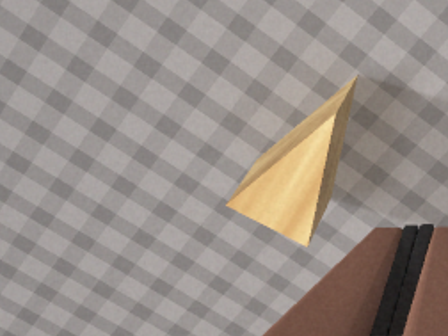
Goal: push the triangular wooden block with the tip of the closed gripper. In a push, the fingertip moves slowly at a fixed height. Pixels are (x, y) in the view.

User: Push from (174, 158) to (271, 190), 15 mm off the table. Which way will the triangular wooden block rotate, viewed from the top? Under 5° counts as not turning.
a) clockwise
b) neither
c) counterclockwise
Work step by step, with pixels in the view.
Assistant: In the view, it goes mostly right.
The center of mass is at (302, 167).
The push's line passes below the center of mass.
Pushing right, below the center of mass, turns it counterclockwise.
Answer: c
